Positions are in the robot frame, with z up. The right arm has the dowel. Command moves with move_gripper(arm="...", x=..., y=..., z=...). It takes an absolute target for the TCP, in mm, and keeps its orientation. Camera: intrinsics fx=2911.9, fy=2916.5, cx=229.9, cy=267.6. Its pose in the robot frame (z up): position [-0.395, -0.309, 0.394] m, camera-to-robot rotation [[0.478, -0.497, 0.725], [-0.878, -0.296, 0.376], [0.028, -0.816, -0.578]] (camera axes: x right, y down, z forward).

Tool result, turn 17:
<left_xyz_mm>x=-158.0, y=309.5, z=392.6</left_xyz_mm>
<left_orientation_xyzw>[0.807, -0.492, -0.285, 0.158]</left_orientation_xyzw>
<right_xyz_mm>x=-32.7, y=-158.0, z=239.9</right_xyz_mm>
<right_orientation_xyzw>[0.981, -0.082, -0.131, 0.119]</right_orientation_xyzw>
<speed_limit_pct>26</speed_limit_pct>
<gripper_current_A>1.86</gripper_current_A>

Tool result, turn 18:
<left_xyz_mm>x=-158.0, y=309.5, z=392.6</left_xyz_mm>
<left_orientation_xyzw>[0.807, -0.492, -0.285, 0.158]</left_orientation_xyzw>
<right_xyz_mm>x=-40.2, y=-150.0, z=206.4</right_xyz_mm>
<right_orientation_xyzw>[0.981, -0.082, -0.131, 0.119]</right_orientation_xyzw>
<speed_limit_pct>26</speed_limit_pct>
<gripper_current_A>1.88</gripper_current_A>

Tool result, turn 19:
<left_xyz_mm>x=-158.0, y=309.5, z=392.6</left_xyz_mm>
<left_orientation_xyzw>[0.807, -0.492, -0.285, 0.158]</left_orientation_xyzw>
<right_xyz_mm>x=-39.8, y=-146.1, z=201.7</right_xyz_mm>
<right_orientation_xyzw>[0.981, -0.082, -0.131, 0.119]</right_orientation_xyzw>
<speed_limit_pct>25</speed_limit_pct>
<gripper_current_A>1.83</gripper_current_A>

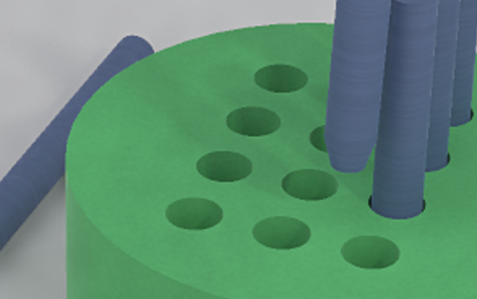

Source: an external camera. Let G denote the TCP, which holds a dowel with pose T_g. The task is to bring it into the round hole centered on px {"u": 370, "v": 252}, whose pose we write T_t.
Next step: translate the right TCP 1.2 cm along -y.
move_gripper(arm="right", x=-39.8, y=-158.1, z=201.7)
